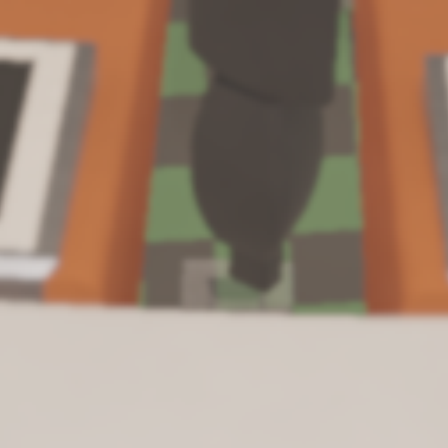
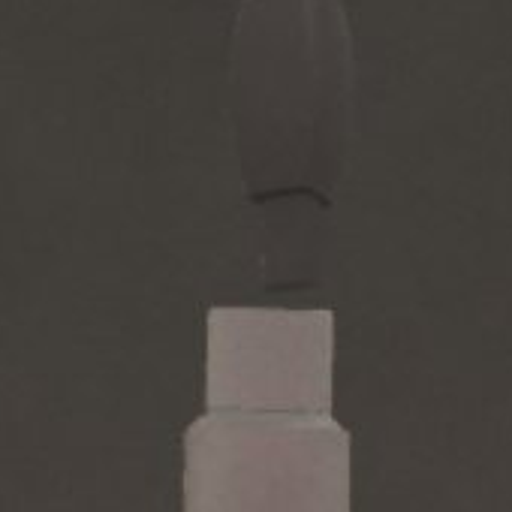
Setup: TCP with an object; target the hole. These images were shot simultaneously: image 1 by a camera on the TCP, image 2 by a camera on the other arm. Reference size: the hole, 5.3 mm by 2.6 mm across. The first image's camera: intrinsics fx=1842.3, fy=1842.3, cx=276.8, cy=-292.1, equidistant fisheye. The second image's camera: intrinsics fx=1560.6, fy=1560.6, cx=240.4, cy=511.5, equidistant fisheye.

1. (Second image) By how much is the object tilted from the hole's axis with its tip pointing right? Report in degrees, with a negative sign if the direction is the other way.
0

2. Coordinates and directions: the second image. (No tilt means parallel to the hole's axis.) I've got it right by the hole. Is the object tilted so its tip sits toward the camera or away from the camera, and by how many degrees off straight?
Tip away from the camera, 4°

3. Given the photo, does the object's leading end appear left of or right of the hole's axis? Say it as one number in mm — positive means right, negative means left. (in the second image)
1.4

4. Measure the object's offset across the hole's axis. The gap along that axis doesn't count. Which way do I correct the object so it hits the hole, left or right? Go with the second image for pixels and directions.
left

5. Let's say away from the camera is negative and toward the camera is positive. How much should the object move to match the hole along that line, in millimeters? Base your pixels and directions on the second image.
-0.9 mm

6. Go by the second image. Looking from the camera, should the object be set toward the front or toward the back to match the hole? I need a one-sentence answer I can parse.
It should be set toward the back.

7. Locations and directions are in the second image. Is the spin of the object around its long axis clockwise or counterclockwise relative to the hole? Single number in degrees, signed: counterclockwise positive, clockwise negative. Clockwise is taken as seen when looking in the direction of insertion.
-27

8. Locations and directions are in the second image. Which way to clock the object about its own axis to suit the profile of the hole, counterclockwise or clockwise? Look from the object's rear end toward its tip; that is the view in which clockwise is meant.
counterclockwise
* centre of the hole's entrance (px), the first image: (236, 289)
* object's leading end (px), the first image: (253, 277)
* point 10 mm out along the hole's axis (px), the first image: (238, 219)
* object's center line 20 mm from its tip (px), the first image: (257, 141)
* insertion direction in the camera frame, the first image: [-0.03, 0.83, 0.56]
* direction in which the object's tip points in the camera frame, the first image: [-0.03, 0.78, 0.62]
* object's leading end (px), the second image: (288, 286)
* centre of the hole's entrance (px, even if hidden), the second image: (270, 322)
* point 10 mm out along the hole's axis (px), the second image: (272, 213)
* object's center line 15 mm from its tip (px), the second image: (291, 121)
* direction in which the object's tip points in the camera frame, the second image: [-0.03, 0.99, -0.14]
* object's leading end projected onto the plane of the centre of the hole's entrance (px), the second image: (287, 319)
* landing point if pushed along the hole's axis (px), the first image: (252, 297)

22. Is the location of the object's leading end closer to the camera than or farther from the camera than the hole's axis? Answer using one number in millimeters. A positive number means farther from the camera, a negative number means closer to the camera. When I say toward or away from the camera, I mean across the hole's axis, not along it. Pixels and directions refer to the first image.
-0.9

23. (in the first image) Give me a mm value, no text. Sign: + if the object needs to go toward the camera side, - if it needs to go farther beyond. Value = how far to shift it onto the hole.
-0.9
